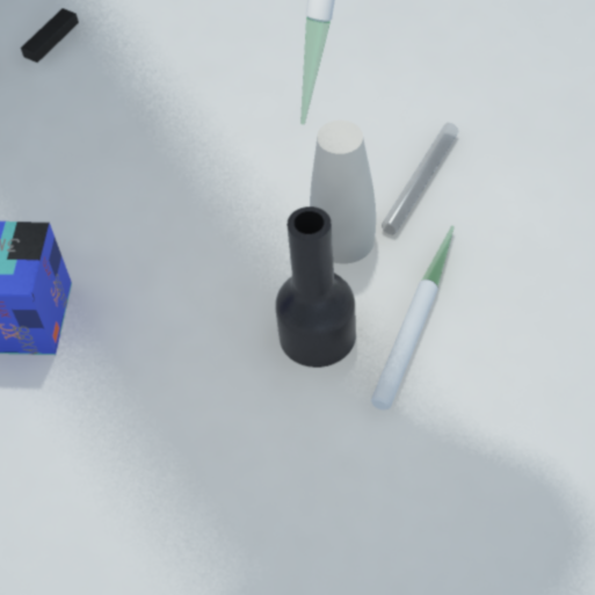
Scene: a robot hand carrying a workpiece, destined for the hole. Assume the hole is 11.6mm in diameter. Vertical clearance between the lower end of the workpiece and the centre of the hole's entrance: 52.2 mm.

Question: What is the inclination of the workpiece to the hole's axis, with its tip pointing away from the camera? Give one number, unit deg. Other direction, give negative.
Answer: -29
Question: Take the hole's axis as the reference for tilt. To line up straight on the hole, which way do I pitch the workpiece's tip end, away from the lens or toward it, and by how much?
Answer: Away from the lens, 29°
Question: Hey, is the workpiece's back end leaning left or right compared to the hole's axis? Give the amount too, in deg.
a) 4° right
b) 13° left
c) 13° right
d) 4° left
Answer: c
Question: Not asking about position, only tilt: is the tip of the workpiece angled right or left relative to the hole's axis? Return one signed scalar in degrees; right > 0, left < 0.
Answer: -13
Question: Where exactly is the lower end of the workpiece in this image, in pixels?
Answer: (302, 124)
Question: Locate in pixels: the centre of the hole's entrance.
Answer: (309, 222)
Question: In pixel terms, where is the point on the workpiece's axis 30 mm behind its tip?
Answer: (315, 37)
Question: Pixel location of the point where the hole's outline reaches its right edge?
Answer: (324, 221)
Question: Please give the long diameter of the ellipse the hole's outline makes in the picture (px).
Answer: 30 px
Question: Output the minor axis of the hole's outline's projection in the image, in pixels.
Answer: 23 px
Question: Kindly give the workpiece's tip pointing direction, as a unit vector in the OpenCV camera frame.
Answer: [-0.19, 0.89, 0.42]
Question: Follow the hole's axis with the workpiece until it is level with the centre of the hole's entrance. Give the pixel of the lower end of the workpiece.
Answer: (310, 221)
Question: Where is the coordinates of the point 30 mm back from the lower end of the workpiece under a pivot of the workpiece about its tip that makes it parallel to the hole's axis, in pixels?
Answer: (297, 57)
